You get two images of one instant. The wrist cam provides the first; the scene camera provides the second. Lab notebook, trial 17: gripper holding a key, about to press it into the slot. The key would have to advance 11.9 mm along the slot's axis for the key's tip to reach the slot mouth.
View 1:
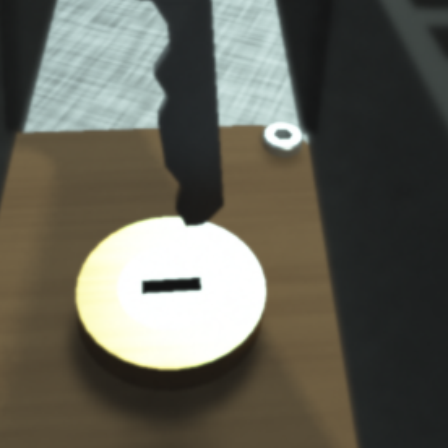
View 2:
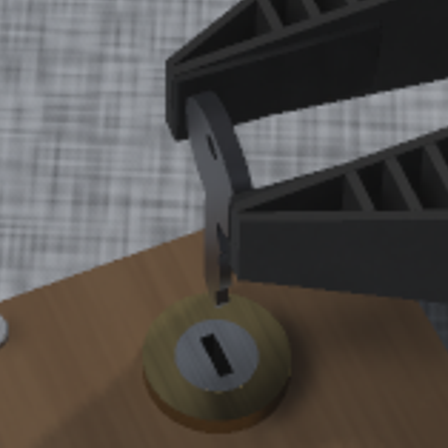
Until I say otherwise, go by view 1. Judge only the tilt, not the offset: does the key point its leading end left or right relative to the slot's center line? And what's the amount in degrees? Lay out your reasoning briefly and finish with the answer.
Leading end at [194, 221]
20 mm back along its center line: [184, 83]
If it were straight, that would be at [200, 87]
The difference has a component of 16.7 px left
At about 8.61 px/mm, that's 16.7 / 8.61 = 1.9 mm
Its tail end leans asin(1.9 / 20) = 5° that way, so its leading end points right
Answer: Right, 5°

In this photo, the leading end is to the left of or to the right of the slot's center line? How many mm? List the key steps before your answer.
Leading end at [194, 221], slot at [171, 285]
Gap along the axis ≈ 11.9 mm
Pushed straight in, it lands at [190, 291]
Its miss has a component of 19.4 px right
Scale that way ≈ 7.67 px/mm
Offset = 19.4 / 7.67 = 2.5 mm
Answer: Right, 2.5 mm

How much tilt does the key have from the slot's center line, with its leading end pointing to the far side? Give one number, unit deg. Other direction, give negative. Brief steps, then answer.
Leading end at [194, 221]
20 mm back along its center line: [184, 83]
If it were straight, that would be at [200, 87]
The difference has a component of 3.7 px to the far side
At about 5.05 px/mm, that's 3.7 / 5.05 = 0.7 mm
Its tail end leans asin(0.7 / 20) = 2° that way, so its leading end points to the near side
Answer: -2
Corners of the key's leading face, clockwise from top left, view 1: [184, 215], [203, 214], [203, 226], [185, 227]
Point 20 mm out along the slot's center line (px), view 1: [176, 163]
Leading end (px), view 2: [218, 300]
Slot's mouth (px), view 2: [216, 355]
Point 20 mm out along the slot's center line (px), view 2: [218, 286]
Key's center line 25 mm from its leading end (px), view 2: [219, 224]
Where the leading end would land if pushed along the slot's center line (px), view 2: [217, 341]
